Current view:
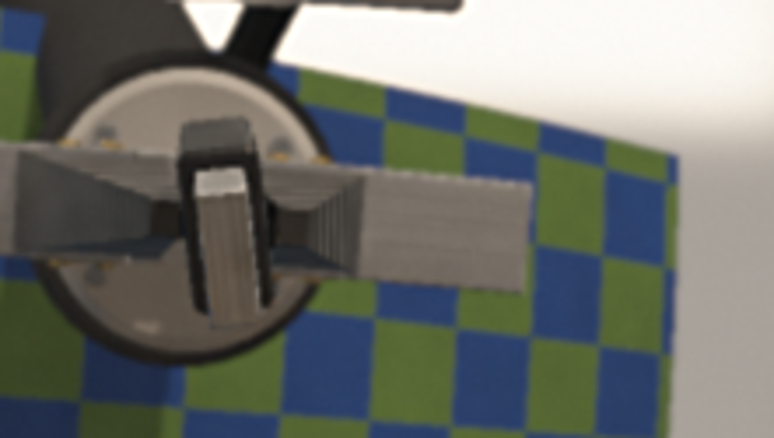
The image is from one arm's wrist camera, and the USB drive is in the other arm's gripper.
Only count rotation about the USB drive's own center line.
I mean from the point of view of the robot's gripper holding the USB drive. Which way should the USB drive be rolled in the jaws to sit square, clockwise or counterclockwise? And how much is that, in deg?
counterclockwise, 11°

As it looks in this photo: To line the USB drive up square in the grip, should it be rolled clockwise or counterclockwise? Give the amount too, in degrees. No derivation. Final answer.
clockwise, 11°

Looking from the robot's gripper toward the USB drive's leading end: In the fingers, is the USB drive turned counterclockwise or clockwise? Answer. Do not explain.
clockwise

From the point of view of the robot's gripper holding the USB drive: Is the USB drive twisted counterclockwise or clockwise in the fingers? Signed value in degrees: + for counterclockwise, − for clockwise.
-11
